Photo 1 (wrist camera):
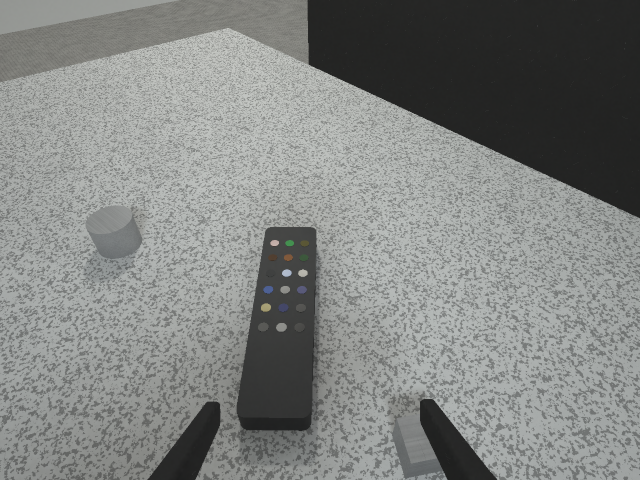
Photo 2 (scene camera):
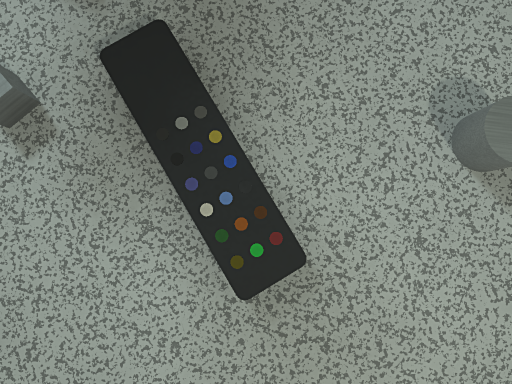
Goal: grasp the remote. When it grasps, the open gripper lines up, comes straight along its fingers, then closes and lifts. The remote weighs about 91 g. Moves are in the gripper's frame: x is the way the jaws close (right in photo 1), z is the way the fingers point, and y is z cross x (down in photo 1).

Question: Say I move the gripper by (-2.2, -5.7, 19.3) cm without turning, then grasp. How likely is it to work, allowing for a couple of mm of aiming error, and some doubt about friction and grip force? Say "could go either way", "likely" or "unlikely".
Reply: likely

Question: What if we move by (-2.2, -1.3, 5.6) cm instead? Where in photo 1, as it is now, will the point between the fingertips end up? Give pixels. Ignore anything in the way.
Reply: (277, 336)

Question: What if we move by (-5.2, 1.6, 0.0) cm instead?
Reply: (183, 455)
